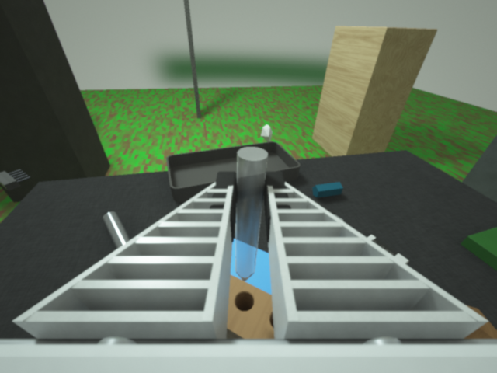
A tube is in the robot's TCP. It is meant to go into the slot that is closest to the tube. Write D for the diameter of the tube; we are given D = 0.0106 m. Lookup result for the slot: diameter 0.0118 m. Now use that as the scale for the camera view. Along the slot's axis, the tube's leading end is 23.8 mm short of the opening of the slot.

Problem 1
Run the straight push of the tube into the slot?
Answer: Yes. It's lined up and straight, so slide it straight in.
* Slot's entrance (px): (244, 301)
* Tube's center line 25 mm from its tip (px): (246, 249)
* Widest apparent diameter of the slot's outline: 19 px
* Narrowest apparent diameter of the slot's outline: 19 px
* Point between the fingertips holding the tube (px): (250, 183)
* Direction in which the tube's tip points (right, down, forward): [-0.05, 0.80, 0.60]
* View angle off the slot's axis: 27°
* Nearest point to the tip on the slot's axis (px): (245, 279)
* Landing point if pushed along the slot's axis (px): (244, 300)
